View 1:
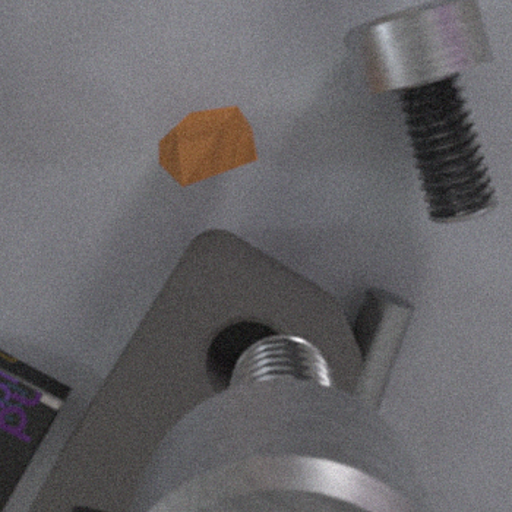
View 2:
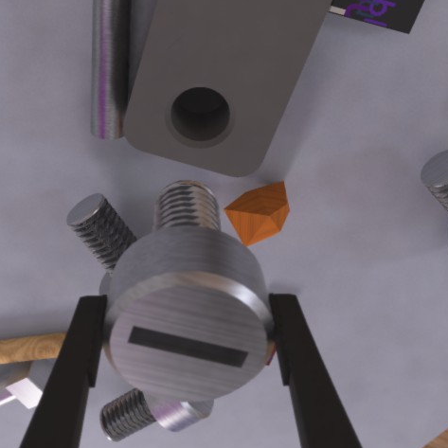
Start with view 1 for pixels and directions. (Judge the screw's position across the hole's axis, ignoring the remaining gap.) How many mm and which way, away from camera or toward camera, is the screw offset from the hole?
11.8 mm toward the camera.

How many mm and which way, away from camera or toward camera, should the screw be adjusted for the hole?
11.8 mm away from the camera.

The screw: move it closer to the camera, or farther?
Farther

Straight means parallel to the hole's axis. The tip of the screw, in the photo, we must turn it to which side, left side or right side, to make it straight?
left

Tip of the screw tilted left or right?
Right

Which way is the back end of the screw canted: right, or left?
It's canted left.

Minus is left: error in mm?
7.3 mm

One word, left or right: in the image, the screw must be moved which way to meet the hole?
left

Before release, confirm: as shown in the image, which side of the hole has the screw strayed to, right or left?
Right
